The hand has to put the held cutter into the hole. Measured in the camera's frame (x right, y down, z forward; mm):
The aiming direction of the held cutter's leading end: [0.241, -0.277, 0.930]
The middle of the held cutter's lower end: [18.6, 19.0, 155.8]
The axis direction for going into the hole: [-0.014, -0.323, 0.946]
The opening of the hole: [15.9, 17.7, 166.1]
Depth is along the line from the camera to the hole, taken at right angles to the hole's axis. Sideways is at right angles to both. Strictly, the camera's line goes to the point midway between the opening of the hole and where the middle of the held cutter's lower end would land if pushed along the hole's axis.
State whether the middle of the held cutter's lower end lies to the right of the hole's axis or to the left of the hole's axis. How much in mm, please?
right, 3.0 mm
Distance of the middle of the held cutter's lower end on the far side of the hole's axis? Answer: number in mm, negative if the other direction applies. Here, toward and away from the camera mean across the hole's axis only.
-1.3
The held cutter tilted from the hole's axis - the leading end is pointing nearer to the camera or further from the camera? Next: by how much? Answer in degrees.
further, 6 deg
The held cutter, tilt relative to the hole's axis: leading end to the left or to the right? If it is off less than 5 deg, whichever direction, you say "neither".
right
